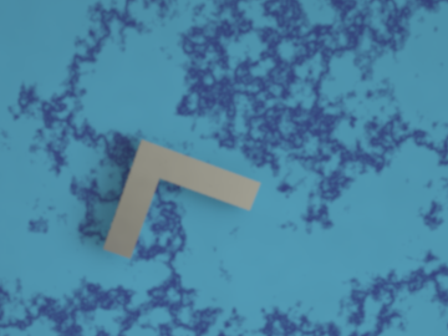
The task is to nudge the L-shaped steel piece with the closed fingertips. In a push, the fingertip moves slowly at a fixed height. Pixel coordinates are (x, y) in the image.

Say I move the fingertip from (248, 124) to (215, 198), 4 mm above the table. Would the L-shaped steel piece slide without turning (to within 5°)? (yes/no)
no
